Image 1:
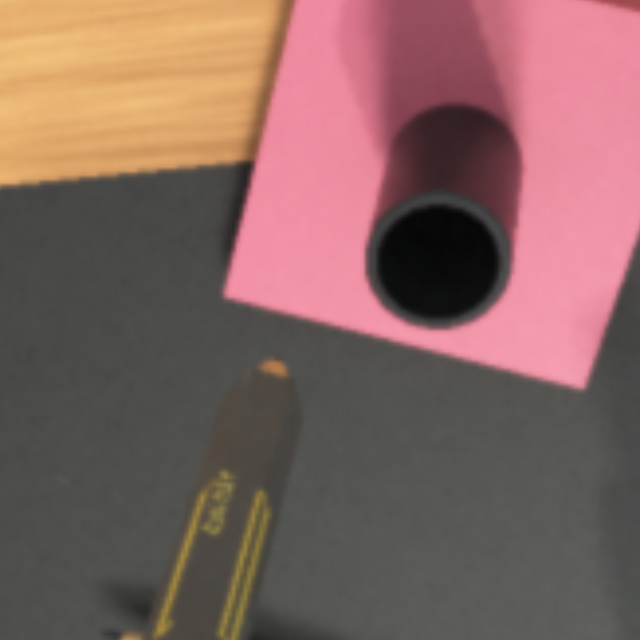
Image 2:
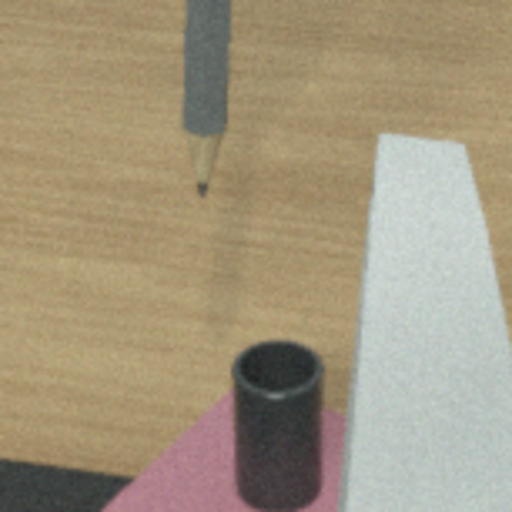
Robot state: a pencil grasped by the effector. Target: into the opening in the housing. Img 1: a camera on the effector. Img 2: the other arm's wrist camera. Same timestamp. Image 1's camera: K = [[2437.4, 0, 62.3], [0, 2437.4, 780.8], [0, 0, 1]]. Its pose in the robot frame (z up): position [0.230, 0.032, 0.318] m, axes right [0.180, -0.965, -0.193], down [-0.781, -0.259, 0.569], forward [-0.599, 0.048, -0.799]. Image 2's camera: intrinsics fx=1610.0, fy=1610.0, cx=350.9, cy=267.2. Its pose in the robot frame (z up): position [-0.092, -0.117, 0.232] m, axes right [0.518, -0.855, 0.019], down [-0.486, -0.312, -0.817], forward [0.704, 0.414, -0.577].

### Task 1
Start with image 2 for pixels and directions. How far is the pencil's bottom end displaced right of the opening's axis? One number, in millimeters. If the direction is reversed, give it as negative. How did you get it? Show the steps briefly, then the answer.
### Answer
Leading end at (202, 196), opening at (277, 366)
Gap along the axis ≈ 34.2 mm
Pushed straight in, it lands at (208, 342)
Its miss has a component of 68.5 px left
Scale that way ≈ 5.13 px/mm
Offset = 68.5 / 5.13 = 13.4 mm
So: -13.4

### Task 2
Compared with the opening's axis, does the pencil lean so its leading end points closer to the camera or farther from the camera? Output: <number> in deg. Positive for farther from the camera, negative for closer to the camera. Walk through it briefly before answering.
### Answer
If it were straight, the pencil would be seen about 57° from end-on
It's seen about 62° from end-on
Its tail end leans 62 - 57 = 5° farther from the camera, so its leading end points closer to the camera
So: -5

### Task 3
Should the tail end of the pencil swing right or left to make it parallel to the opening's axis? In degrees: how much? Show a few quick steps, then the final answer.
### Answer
Leading end at (202, 196)
30 mm back along its center line: (207, 44)
If it were straight, that would be at (196, 51)
The difference has a component of 10.6 px right
At about 5.75 px/mm, that's 10.6 / 5.75 = 1.8 mm
Its tail end leans asin(1.8 / 30) = 3° that way, so its leading end points left
So: left, 3°

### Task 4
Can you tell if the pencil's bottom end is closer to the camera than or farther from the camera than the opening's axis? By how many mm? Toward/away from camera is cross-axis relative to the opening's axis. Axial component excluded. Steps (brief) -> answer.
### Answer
Image 2: leading end at (202, 196), opening at (277, 366)
Image 1: leading end at (277, 360), opening at (437, 263)
Let g be the gap along the axis, d the offset away from image 2's camera, and s the offset to the right in image 2
s ≈ -13.3 mm
In image 2 it looks 31.5 mm out along the axis: 0.78 g + 0.63 d + 0.02 s = 31.5
In image 1 it looks 13.0 mm out along the axis: 0.39 g - 0.8 d - 0.44 s = 13.0
Solving: g = 34.4 mm, d = 7.8 mm
So: farther, 7.8 mm
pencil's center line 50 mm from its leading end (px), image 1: (224, 539)
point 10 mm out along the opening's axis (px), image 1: (431, 296)
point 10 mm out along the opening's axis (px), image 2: (277, 325)
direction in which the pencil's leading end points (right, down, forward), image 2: [-0.07, 0.86, 0.50]
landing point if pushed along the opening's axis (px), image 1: (311, 239)

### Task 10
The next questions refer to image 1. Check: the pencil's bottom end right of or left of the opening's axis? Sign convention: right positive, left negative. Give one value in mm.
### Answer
-15.6
